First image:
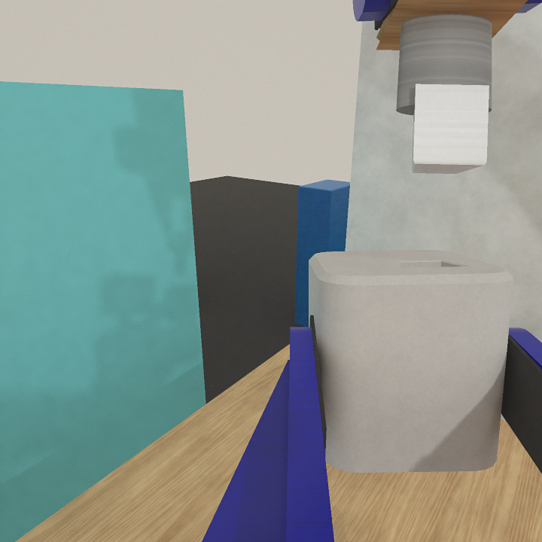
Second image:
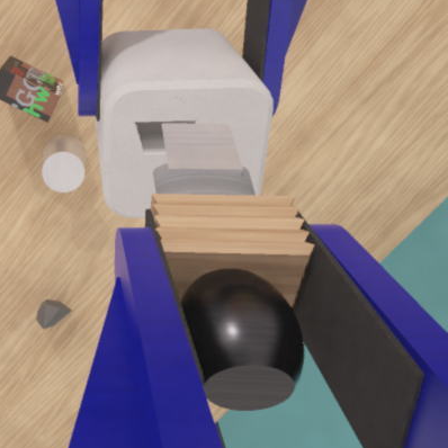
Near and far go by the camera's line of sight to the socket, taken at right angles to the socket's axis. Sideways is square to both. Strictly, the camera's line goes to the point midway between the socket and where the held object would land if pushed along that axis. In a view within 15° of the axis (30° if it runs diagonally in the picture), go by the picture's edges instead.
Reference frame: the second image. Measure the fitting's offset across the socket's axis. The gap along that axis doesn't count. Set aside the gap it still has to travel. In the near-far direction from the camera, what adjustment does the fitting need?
Move it farther from the camera.
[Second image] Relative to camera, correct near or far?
Far
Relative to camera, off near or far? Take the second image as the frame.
Near
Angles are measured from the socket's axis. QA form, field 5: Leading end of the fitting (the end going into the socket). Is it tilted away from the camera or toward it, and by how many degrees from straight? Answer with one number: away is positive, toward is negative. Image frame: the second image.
-8°
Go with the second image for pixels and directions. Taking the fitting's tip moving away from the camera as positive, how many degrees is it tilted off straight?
-8°
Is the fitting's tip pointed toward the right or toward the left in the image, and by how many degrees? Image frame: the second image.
Toward the right, 6°
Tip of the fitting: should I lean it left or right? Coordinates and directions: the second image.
Left.
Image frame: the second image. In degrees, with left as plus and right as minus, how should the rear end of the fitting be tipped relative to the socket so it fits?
-6°
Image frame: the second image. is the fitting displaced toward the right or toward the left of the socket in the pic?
toward the right
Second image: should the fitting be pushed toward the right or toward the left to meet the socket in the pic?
toward the left
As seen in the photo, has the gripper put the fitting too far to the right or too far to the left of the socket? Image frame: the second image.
It has put it too far to the right.
